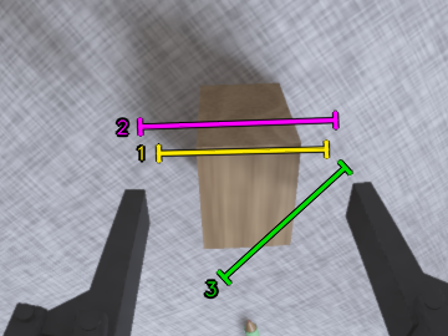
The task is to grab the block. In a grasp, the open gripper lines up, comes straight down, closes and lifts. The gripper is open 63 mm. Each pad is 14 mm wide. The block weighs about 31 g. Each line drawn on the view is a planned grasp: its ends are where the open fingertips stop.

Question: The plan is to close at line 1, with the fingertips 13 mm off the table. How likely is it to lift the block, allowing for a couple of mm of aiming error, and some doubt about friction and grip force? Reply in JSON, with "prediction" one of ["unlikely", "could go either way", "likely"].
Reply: {"prediction": "likely"}
